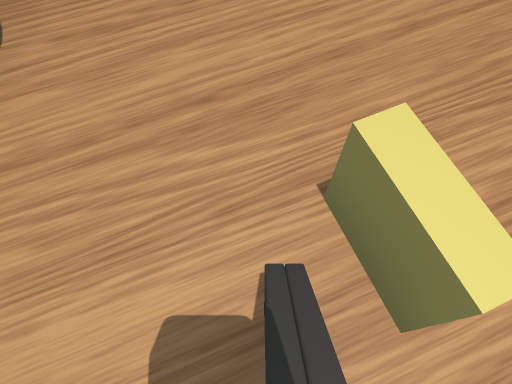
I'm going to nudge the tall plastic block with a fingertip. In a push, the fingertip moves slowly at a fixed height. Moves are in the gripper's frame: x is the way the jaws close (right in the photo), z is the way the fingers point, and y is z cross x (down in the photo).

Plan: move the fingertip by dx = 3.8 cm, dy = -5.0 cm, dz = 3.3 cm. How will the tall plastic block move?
It slides, and turns clockwise by about 25° (seen from above).

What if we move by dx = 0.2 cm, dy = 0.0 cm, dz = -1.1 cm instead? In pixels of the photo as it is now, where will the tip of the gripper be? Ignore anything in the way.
(290, 300)

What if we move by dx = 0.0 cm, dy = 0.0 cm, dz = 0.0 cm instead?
(283, 288)

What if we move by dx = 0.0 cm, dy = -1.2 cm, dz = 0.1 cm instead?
(284, 257)
